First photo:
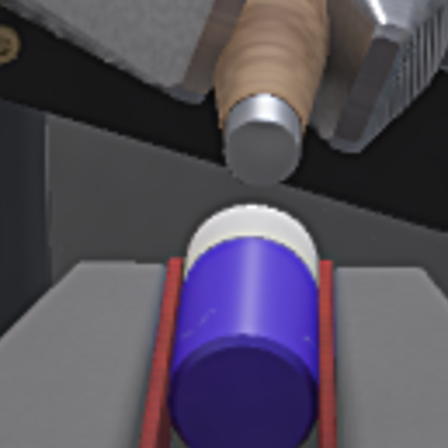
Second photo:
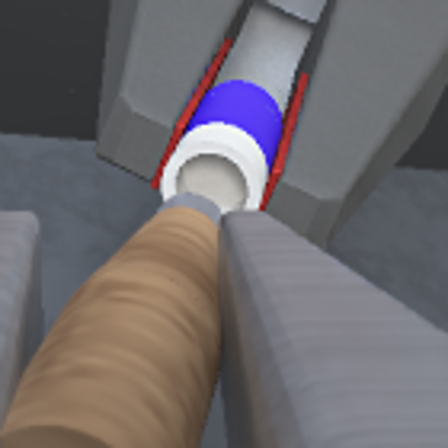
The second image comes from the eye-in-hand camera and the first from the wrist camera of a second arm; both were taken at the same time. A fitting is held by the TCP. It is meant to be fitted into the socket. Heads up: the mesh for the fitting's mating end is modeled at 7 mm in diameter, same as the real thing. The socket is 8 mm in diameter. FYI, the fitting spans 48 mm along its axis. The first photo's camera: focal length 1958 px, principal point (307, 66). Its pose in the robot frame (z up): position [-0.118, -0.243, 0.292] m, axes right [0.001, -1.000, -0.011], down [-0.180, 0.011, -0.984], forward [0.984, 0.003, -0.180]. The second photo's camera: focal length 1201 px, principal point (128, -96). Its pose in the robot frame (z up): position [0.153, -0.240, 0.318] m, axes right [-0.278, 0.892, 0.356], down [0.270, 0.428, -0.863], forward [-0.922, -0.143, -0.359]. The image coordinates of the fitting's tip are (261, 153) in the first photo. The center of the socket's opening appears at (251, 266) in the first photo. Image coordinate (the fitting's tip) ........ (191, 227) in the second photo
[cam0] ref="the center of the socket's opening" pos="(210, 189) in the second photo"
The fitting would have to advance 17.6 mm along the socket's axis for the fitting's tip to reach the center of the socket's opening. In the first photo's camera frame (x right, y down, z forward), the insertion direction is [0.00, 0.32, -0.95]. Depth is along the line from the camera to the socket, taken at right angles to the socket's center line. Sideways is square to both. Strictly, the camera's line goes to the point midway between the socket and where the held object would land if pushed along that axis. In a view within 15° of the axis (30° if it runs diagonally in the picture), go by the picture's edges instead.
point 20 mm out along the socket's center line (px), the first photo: (257, 176)
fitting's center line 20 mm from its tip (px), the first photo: (266, 70)
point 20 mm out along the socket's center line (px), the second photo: (177, 269)
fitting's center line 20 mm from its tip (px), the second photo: (151, 317)
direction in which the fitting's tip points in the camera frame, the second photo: [0.20, -0.09, 0.97]
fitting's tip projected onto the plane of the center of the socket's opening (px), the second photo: (219, 162)
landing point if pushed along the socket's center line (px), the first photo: (256, 230)
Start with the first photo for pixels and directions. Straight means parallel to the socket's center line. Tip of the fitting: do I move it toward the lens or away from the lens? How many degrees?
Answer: Toward the lens, 3°
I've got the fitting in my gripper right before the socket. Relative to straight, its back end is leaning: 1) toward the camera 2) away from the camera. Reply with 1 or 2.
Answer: 1
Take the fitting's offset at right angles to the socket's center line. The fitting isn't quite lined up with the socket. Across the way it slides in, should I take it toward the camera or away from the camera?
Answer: away
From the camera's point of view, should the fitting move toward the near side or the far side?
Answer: Toward the far side.
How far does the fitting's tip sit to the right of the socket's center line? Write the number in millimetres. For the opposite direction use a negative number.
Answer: 0
